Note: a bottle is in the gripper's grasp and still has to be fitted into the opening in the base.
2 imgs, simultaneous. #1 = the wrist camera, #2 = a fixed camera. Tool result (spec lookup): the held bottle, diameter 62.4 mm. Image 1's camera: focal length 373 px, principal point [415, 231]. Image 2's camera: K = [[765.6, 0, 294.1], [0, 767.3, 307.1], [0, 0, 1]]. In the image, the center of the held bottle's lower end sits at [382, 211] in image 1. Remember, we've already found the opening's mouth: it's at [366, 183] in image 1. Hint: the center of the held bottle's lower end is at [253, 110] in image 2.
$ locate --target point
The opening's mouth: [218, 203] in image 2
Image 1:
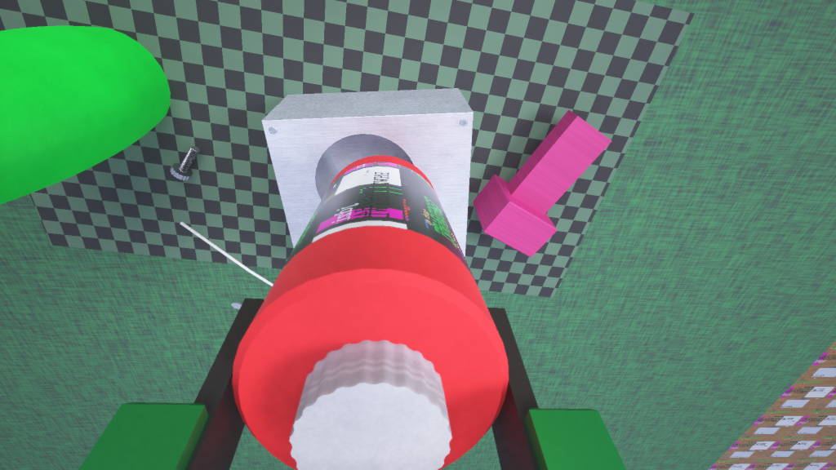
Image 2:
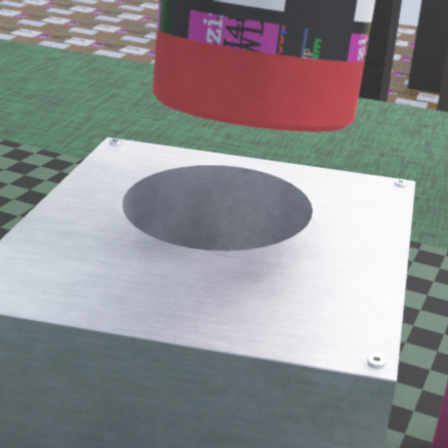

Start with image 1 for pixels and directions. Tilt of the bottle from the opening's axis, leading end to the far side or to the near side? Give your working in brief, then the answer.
If it were straight, the bottle would be seen about 30° from end-on
It's seen about 18° from end-on
Its rear end leans 30 - 18 = 12° to the near side, so its leading end points to the far side
Answer: far side

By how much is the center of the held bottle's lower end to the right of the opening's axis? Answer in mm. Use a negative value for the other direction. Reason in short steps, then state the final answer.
Leading end at [382, 211], opening at [366, 183]
Gap along the axis ≈ 34.0 mm
Pushed straight in, it lands at [383, 184]
Its miss has a component of 16.9 px right
Scale that way ≈ 1.6 px/mm
Offset = 16.9 / 1.6 = 10.6 mm
Answer: 10.6

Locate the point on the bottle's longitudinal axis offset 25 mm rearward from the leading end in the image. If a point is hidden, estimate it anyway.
[381, 227]

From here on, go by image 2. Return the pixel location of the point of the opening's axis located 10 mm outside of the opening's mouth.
[219, 176]

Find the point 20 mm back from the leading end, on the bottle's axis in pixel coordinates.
[261, 43]

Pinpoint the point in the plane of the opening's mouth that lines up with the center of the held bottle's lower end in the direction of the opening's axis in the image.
[248, 209]

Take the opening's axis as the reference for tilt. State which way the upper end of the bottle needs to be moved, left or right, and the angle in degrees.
Left, 4 degrees

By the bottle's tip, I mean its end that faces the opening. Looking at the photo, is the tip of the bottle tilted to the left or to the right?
To the left.
